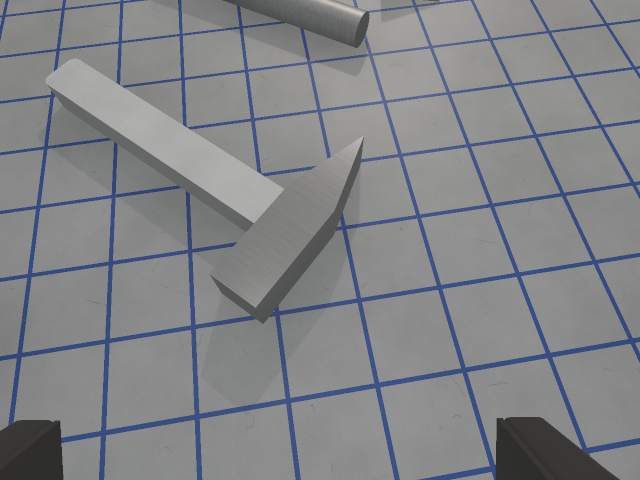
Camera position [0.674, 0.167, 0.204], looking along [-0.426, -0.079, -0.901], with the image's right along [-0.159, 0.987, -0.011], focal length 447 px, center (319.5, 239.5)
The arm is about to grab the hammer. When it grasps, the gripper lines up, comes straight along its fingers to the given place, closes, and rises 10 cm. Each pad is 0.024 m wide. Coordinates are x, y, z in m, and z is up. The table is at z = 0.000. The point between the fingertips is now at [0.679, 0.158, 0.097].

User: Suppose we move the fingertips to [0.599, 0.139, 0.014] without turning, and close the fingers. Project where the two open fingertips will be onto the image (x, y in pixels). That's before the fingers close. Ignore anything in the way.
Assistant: [189, 267] and [389, 265]

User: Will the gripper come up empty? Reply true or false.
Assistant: false
